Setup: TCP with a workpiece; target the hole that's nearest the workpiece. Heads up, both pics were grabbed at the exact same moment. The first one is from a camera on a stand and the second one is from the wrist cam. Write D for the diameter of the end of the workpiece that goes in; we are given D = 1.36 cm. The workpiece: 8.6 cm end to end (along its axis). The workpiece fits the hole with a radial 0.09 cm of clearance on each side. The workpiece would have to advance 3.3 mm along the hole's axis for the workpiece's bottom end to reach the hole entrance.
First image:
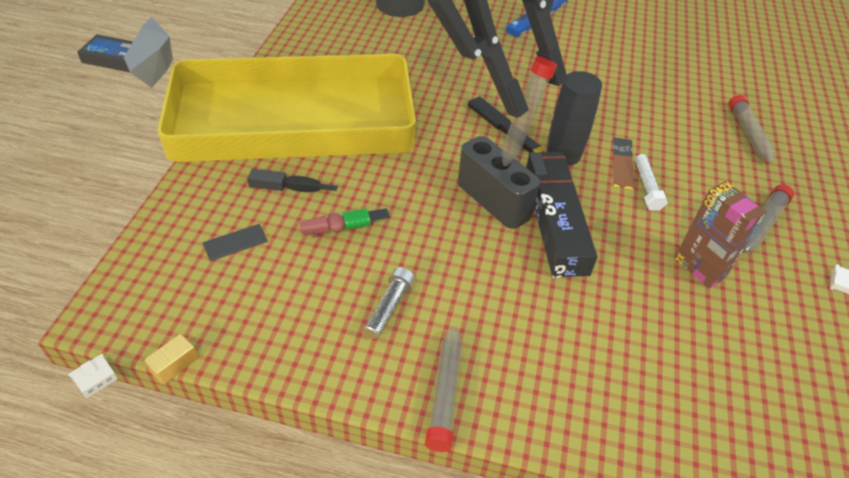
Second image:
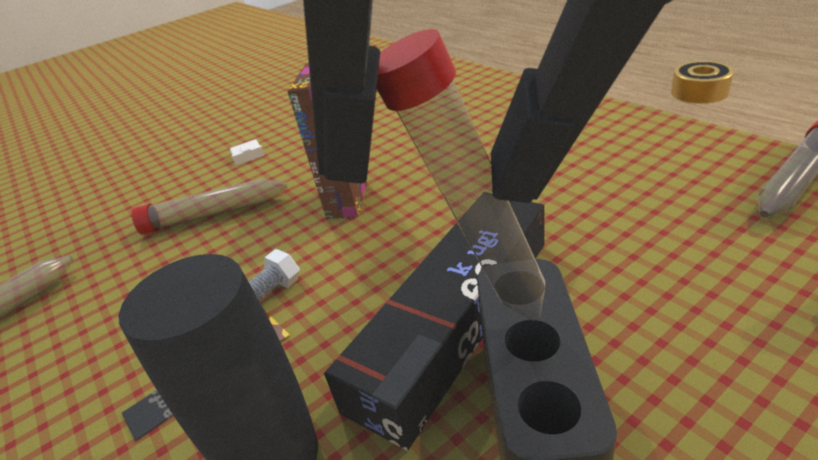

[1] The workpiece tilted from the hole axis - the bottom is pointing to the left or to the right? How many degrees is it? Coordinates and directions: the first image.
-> 10° left
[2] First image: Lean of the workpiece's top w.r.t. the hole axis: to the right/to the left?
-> right
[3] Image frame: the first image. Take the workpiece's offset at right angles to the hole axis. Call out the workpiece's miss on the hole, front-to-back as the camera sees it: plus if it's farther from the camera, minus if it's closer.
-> -5.4 mm
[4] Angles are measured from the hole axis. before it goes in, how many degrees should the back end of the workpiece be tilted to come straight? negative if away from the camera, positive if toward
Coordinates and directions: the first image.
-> +14°
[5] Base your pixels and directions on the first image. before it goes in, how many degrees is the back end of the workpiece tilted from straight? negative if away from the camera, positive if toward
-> -14°
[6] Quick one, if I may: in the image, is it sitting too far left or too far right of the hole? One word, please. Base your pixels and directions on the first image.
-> right
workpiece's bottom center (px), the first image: [504, 165]
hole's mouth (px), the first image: [500, 163]
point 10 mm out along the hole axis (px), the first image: [502, 153]
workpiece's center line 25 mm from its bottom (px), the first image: [515, 137]
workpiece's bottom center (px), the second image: [534, 315]
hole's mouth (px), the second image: [532, 339]
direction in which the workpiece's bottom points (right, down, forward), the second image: [0.44, 0.71, 0.55]
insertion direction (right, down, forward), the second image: [0.15, 0.79, 0.59]
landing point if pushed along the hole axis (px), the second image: [535, 323]
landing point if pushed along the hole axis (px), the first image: [504, 168]
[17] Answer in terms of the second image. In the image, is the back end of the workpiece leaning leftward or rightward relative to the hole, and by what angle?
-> Leftward, 17°
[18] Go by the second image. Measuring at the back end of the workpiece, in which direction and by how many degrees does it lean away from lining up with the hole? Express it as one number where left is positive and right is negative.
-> +17°
